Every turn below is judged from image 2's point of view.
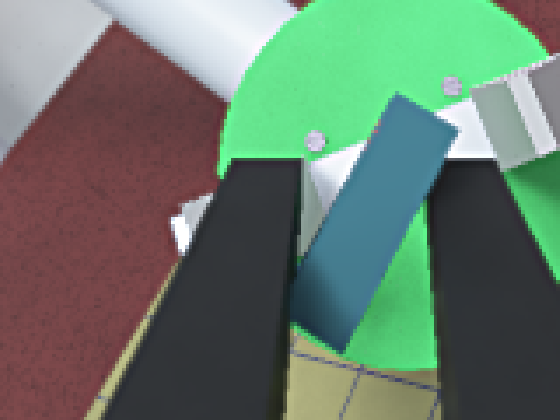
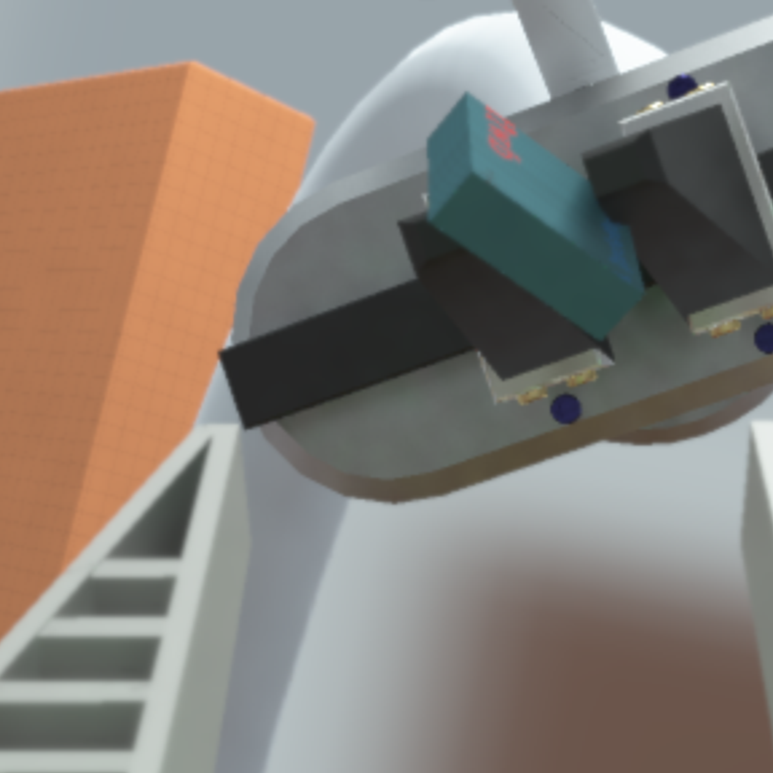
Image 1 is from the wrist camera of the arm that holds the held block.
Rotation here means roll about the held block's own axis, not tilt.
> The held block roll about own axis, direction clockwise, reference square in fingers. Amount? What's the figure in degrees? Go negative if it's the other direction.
-30
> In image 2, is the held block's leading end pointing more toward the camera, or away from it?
Toward
